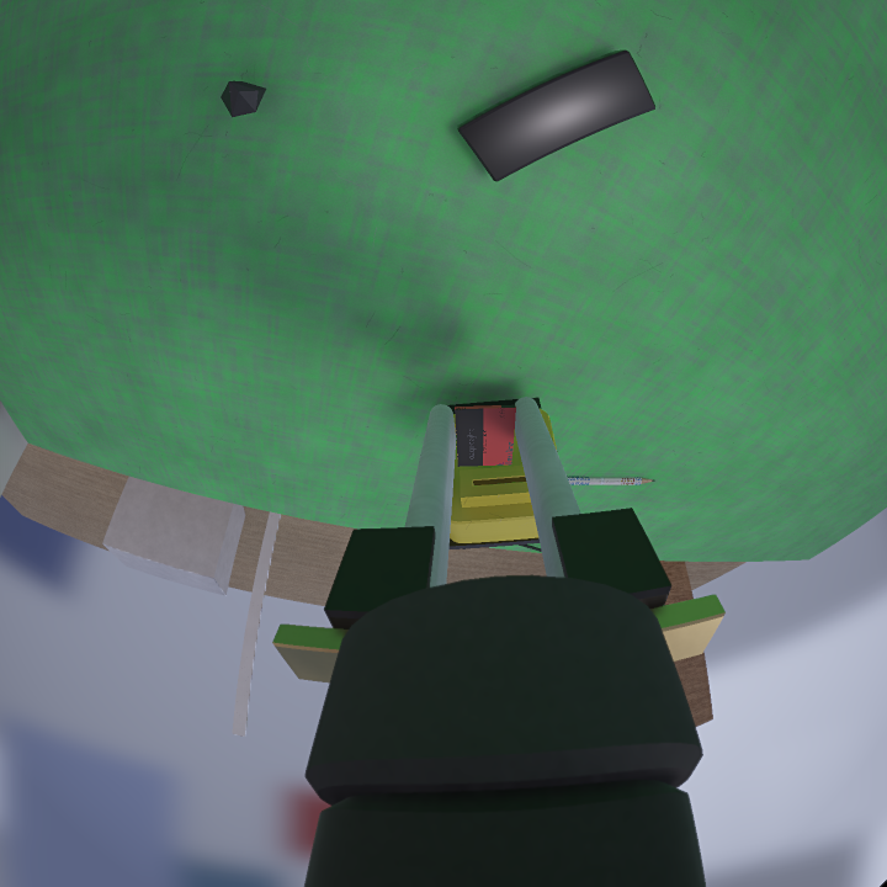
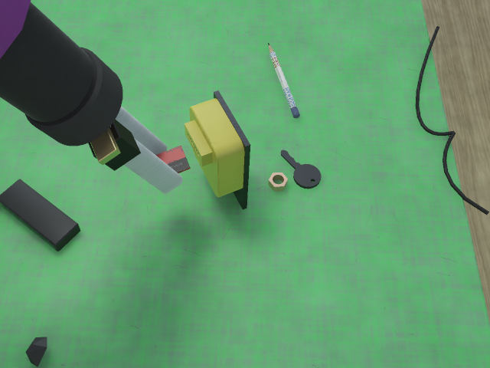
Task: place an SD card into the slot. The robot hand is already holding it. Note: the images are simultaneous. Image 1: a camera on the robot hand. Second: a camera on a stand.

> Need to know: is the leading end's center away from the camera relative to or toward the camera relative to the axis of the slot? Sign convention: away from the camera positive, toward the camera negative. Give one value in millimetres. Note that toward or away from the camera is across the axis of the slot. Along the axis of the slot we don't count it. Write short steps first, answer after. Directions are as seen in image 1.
Image 1: leading end at (484, 464), slot at (499, 480)
Image 2: leading end at (185, 156), slot at (193, 145)
Let g be the gap along the axis, d the offset away from image 1's camera, and s the offset to the right in image 1
s ≈ -6.4 mm
In image 1 it looks 7.5 mm out along the axis: 0.53 g + 0.85 d + 0.03 s = 7.5
In image 2 it looks 9.0 mm out along the axis: 0.98 g + 0.16 d + 0.11 s = 9.0
Solving: g = 9.4 mm, d = 3.2 mm
So: 3.2
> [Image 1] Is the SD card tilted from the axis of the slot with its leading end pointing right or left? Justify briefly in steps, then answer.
Leading end at (484, 464)
30 mm back along its center line: (485, 411)
If it were straight, that would be at (480, 420)
The difference has a component of 5.2 px right
At about 2.57 px/mm, that's 5.2 / 2.57 = 2.0 mm
Its back end leans asin(2.0 / 30) = 4° that way, so its leading end points left
So: left
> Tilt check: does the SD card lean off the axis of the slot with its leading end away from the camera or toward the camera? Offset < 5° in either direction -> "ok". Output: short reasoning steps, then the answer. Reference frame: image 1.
If it were straight, the SD card would be seen about 35° from end-on
It's seen about 44° from end-on
Its back end leans 44 - 35 = 9° away from the camera, so its leading end points toward the camera
So: toward
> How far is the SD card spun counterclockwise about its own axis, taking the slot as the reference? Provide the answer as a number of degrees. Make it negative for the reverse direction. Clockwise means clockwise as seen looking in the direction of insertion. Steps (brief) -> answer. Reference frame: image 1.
Across its leading end, its midline runs from (457, 465) to (511, 463)
Matched to the slot, that would run from (457, 465) to (511, 463)
So it's rolled about 0°
So: 0
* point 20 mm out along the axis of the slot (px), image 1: (499, 455)
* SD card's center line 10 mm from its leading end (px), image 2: (174, 161)
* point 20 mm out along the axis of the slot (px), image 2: (170, 153)
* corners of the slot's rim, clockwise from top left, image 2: (187, 133), (198, 154), (198, 156), (187, 135)
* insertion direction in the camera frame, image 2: [0.90, -0.35, 0.25]
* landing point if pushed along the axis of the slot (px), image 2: (196, 152)
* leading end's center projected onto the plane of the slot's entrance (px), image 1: (485, 475)
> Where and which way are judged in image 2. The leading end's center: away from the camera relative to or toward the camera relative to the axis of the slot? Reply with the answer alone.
toward
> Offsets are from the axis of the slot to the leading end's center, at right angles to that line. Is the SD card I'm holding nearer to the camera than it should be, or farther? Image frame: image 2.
It's nearer than it should be.
